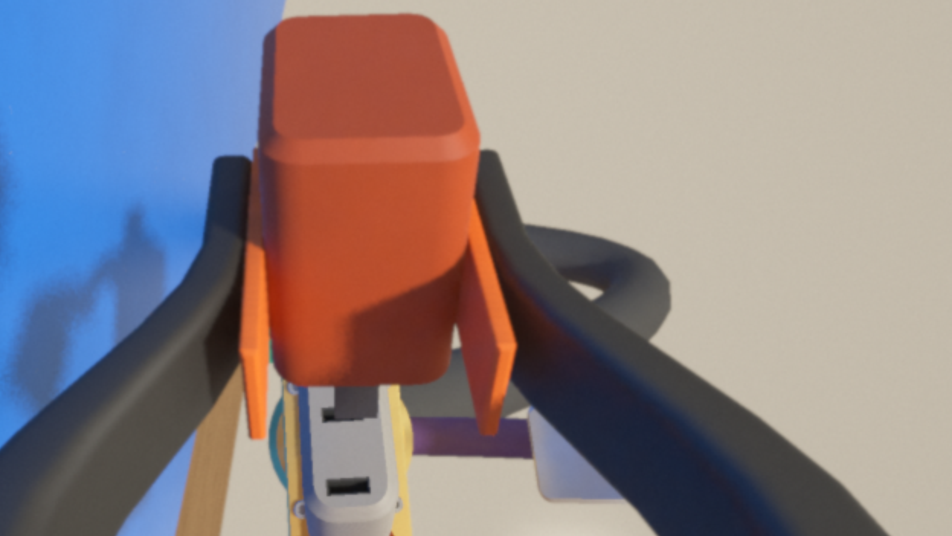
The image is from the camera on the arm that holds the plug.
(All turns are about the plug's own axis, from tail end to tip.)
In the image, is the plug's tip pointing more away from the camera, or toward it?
Away
